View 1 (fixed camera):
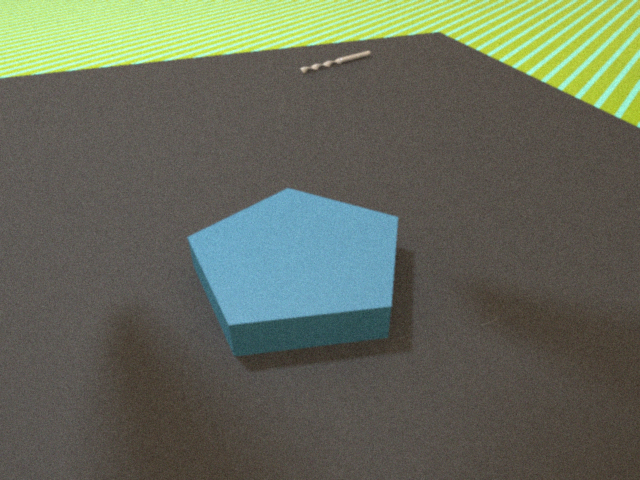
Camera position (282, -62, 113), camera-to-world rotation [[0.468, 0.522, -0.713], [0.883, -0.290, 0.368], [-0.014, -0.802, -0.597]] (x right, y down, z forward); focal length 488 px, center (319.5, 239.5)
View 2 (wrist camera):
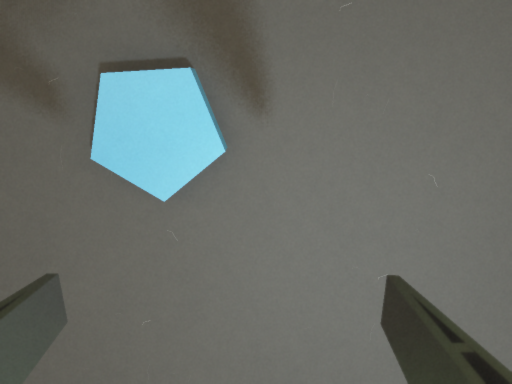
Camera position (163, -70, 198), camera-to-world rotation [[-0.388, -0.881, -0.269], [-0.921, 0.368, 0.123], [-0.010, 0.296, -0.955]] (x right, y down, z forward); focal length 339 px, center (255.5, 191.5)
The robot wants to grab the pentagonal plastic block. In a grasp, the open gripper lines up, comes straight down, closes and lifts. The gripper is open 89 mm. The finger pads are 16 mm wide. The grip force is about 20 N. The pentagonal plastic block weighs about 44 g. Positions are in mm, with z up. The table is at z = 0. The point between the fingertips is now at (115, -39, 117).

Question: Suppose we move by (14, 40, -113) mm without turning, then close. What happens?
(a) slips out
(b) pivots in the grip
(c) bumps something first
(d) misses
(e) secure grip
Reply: a

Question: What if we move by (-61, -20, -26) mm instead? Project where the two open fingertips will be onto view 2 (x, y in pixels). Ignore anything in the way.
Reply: (225, 364) and (452, 366)
